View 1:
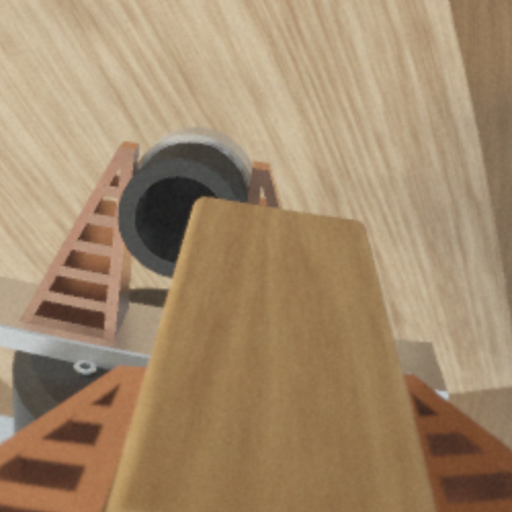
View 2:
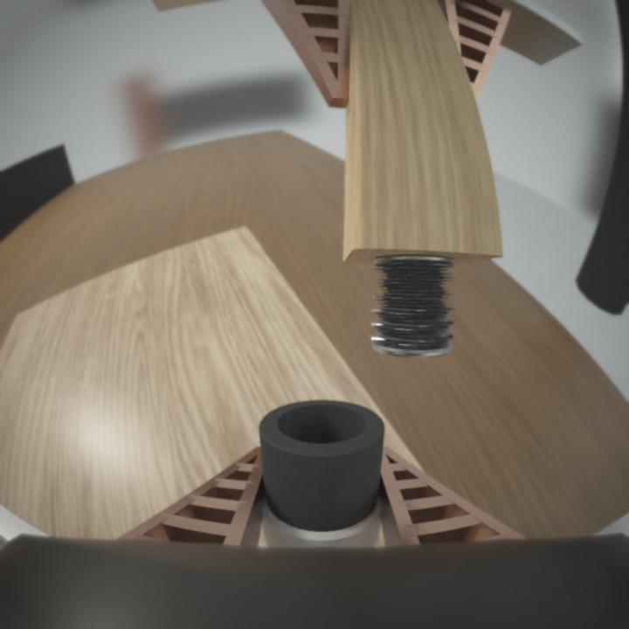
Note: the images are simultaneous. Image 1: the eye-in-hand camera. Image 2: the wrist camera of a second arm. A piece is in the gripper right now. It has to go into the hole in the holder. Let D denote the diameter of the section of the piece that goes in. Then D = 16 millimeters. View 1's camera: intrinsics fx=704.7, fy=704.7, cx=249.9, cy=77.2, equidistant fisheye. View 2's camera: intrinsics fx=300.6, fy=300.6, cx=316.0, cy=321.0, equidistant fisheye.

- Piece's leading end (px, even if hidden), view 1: (269, 252)
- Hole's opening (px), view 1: (179, 220)
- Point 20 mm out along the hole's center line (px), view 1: (162, 255)
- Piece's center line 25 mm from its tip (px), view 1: (267, 312)
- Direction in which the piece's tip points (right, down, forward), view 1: [0.04, -0.08, 1.00]
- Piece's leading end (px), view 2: (412, 348)
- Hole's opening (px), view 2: (321, 421)
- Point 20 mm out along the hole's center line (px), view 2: (321, 317)
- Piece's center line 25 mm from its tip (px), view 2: (412, 215)
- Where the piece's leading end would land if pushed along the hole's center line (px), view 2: (407, 416)
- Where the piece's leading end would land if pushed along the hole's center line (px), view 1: (270, 229)
